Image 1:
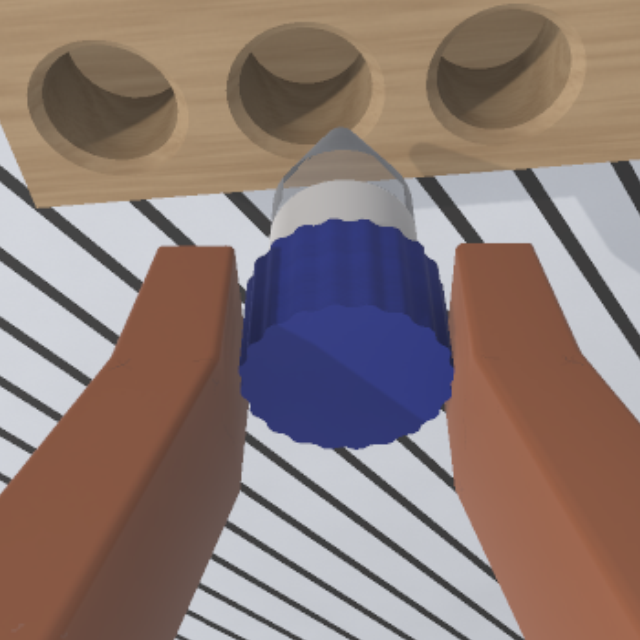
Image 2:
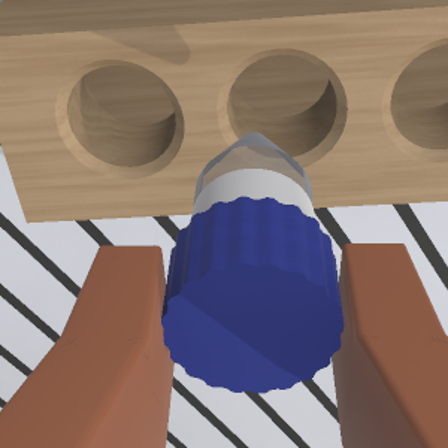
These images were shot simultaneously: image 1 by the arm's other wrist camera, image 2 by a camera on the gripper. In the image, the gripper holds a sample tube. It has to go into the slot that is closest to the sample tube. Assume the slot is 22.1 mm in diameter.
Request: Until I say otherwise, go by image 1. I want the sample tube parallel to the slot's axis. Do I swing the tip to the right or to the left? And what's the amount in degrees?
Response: left, 1 deg
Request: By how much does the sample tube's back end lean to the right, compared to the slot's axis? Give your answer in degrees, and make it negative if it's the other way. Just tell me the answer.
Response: -1
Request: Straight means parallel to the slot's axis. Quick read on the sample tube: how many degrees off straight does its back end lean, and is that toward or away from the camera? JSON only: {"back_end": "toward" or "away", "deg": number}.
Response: {"back_end": "toward", "deg": 3}
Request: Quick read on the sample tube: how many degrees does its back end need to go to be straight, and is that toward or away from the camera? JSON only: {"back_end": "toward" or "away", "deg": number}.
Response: {"back_end": "away", "deg": 3}
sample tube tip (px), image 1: (340, 141)
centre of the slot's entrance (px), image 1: (306, 95)
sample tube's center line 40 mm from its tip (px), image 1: (345, 322)
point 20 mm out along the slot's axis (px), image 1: (306, 169)
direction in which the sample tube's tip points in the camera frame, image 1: [-0.02, -0.69, 0.72]
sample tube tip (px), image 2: (253, 143)
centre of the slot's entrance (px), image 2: (282, 113)
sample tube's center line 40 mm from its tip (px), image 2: (252, 286)
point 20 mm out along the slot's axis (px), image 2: (283, 162)
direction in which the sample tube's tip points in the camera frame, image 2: [0.00, -0.67, 0.74]
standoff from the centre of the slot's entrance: 13 mm
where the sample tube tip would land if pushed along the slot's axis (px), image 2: (255, 113)
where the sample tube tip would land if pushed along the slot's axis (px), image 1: (338, 94)
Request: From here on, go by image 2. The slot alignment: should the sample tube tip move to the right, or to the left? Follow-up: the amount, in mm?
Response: right, 5 mm
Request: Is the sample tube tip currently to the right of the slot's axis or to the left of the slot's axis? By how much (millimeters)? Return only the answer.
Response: left, 5 mm
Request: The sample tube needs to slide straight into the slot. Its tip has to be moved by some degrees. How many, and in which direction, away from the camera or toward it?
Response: 3 degrees, away from the camera.
